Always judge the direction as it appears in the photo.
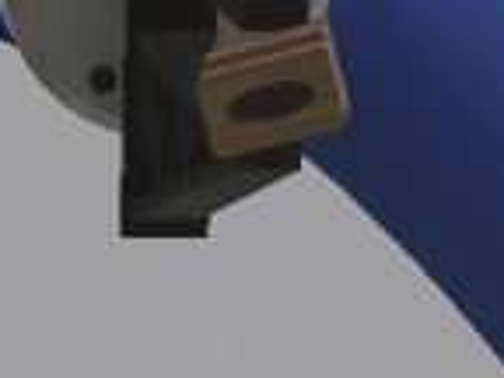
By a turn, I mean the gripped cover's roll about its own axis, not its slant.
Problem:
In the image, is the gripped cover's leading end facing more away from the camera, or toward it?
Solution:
Toward
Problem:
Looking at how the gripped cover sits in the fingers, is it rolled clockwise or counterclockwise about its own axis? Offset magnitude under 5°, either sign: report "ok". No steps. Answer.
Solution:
Counterclockwise
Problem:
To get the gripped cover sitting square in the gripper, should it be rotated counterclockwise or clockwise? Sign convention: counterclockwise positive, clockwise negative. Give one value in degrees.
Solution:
-17
